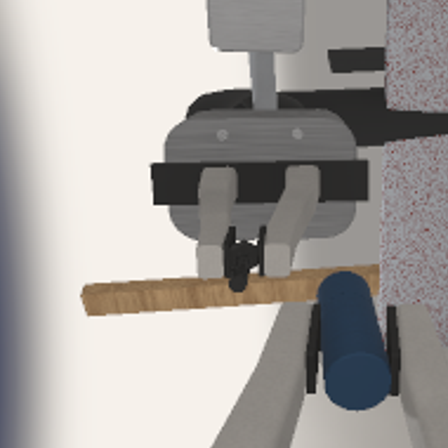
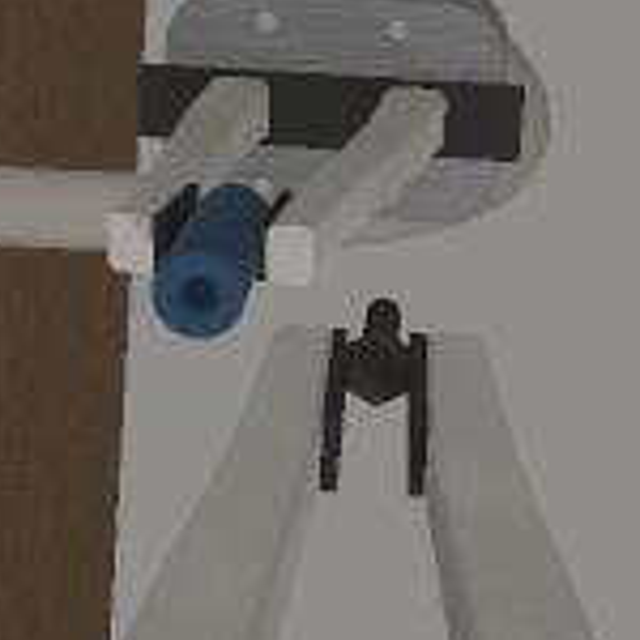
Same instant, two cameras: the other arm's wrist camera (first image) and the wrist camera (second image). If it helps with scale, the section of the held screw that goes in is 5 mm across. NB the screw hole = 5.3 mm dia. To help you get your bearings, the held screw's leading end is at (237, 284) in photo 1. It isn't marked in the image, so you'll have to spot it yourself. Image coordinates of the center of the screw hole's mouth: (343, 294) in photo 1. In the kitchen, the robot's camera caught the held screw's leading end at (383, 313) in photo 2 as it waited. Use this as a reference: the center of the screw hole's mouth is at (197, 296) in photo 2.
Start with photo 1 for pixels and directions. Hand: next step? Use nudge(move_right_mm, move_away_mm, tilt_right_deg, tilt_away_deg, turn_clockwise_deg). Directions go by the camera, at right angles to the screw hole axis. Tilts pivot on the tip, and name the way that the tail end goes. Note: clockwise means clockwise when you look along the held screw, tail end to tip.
nudge(27.5, 0.3, -1, 0, 0)
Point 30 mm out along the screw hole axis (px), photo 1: (335, 249)
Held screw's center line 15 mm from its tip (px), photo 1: (242, 261)
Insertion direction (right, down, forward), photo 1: [0.06, 0.40, -0.91]
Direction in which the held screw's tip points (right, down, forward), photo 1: [0.03, 0.40, -0.92]
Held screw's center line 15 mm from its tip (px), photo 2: (379, 355)
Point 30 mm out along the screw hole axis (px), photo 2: (156, 381)
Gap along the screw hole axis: 5.6 mm
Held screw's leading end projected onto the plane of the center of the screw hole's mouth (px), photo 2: (384, 299)
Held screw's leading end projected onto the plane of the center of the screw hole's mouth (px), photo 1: (235, 294)
